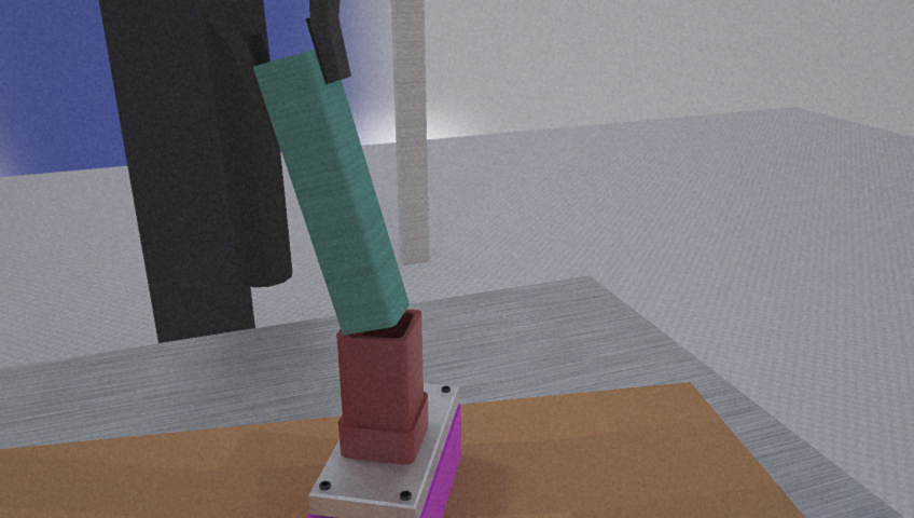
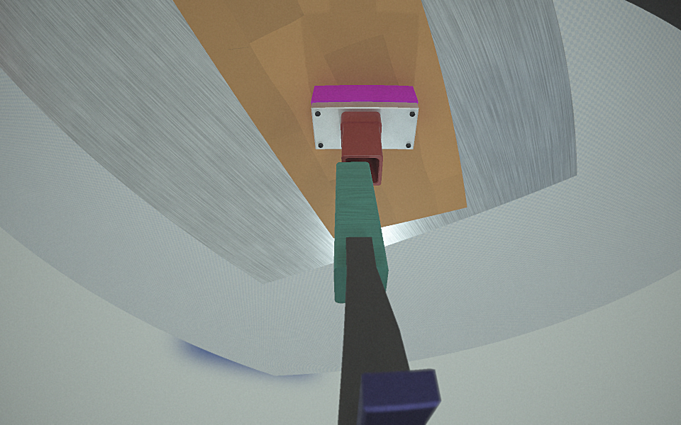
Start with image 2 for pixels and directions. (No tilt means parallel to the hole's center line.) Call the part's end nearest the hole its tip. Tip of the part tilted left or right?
Left
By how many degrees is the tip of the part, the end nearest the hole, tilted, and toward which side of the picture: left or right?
2° to the left
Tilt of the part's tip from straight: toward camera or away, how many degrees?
Away, 15°
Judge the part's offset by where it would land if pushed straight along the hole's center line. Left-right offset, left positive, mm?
7.1 mm
